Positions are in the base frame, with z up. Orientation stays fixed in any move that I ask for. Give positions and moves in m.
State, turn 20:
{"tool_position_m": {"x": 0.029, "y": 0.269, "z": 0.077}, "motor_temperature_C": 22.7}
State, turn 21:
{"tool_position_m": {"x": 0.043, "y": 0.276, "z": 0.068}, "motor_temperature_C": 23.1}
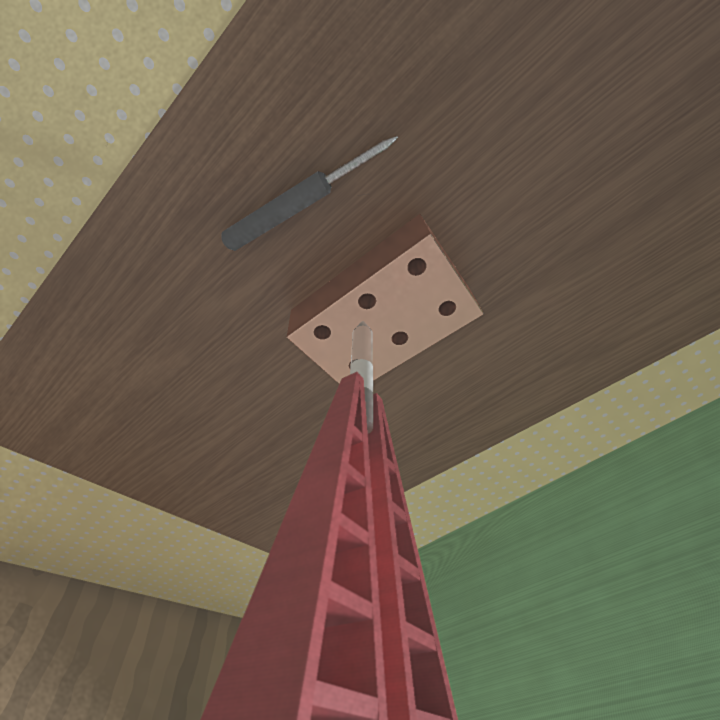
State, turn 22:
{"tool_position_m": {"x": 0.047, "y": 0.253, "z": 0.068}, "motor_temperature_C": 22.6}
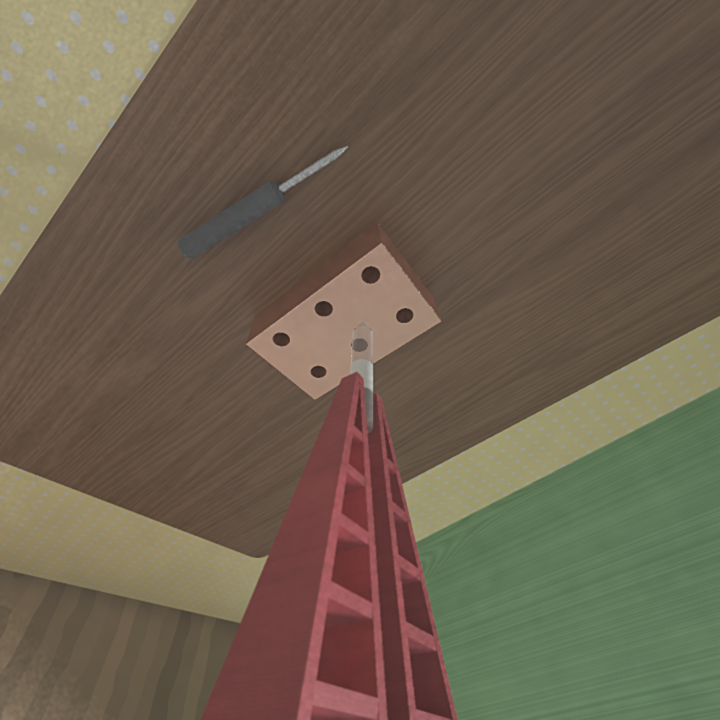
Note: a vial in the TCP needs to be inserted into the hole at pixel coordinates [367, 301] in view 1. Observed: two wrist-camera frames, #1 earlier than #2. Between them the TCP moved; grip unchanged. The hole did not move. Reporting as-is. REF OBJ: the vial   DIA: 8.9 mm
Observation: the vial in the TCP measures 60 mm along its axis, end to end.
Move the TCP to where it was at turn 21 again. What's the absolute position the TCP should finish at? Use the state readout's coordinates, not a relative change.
{"x": 0.043, "y": 0.276, "z": 0.068}
